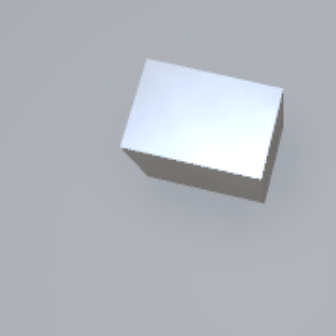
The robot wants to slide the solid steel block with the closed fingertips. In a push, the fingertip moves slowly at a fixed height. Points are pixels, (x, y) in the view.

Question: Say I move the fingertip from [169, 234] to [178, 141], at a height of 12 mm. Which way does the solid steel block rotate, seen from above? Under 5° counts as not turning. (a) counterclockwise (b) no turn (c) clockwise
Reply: c
